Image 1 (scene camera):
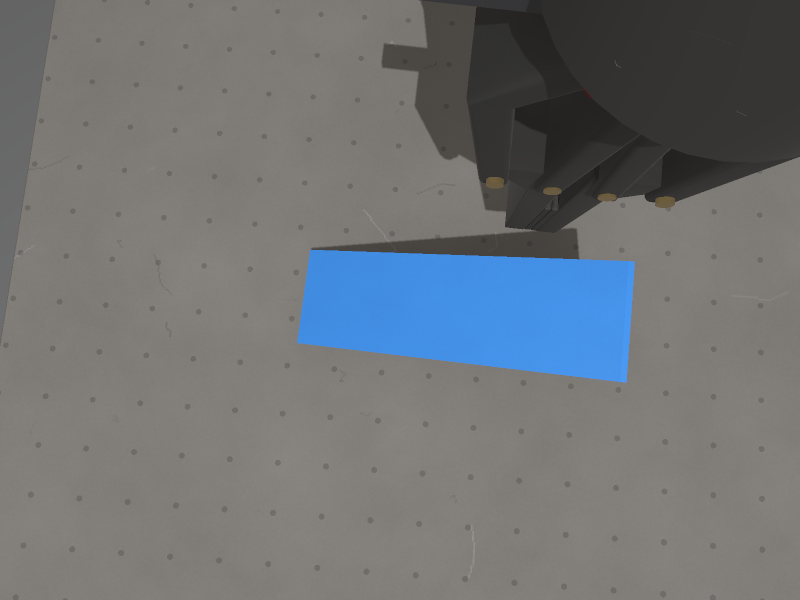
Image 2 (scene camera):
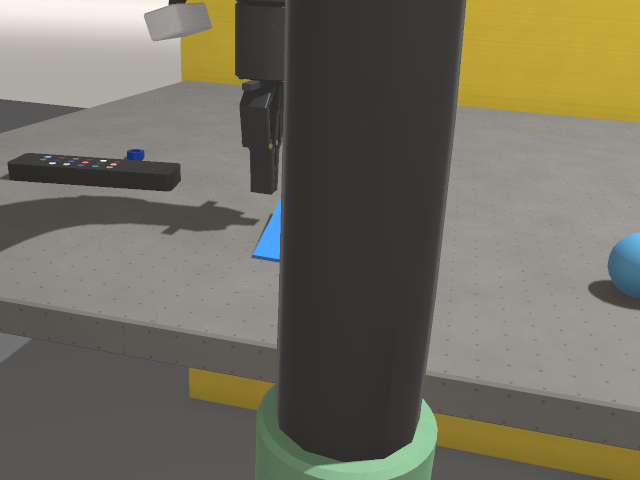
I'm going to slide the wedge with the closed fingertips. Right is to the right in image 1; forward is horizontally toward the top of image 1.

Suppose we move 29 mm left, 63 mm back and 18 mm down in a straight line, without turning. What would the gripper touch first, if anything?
The wedge
